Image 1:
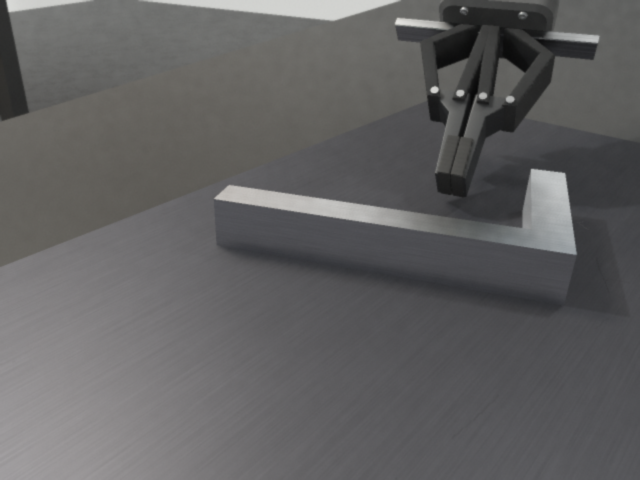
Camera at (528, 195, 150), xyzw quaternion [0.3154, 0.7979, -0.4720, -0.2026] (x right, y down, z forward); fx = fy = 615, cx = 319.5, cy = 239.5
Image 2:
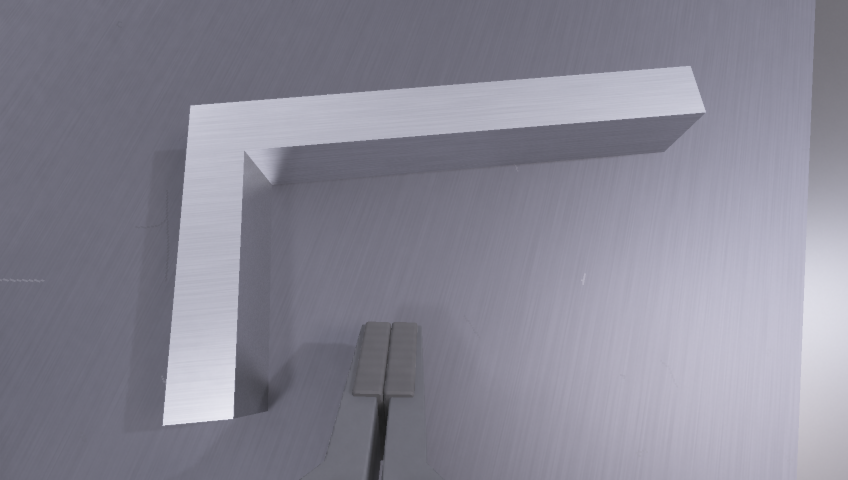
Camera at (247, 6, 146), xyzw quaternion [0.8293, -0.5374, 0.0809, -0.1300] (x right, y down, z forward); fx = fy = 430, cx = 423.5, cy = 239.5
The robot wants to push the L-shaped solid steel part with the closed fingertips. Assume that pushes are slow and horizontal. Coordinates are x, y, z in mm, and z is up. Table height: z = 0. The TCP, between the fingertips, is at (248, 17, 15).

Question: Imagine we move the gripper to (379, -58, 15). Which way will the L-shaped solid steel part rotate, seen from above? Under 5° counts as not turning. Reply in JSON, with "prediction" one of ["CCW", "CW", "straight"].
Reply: {"prediction": "straight"}

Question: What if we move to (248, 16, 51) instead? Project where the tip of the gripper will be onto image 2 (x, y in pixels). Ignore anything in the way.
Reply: (386, 350)
